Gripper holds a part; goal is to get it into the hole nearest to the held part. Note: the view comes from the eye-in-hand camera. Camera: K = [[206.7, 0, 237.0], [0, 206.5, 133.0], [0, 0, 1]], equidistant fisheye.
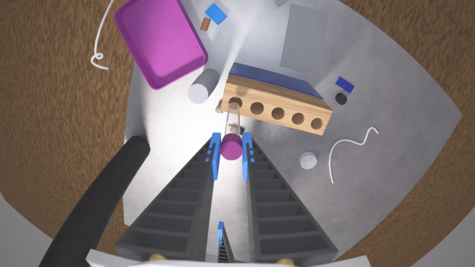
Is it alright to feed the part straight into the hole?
Not yet. Swing the part's rear end 2.6° left and 2.7° farther from the camera, pivoting on its leading end. Then push it straight in.
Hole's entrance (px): (235, 103)
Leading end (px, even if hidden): (233, 107)
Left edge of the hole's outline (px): (228, 101)
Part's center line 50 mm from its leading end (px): (232, 126)
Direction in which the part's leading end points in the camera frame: [0.00, -0.45, 0.90]
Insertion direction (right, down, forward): [0.06, -0.48, 0.88]
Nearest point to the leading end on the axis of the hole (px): (234, 107)
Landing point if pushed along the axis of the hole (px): (234, 103)
